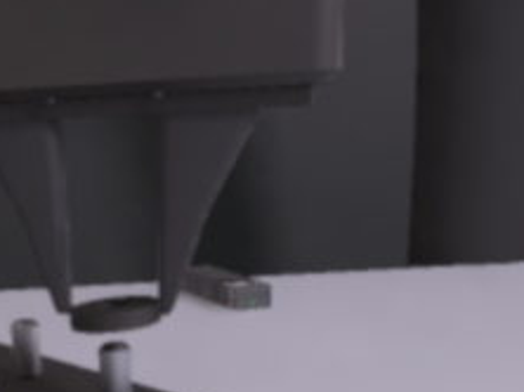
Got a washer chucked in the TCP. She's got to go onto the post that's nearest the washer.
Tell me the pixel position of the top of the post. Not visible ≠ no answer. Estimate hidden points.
[114, 343]

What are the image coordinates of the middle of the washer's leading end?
[116, 323]

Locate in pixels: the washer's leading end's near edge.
[116, 332]

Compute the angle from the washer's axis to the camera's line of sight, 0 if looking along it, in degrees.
79 deg

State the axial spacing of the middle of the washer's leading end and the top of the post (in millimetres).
7.0 mm

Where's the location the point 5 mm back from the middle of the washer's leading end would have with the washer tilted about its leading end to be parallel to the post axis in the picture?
[115, 309]

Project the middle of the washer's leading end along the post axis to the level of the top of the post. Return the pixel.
[116, 343]

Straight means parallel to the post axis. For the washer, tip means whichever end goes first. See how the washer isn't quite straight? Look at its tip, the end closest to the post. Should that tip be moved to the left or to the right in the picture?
Left

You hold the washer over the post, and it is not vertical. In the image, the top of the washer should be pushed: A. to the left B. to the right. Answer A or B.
B

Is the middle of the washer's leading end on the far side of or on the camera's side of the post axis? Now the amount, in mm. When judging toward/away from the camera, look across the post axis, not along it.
Unclear from this view: somewhere between 4.0 mm to the camera's side and 12.0 mm to the far side. A closer look or another angle would help.
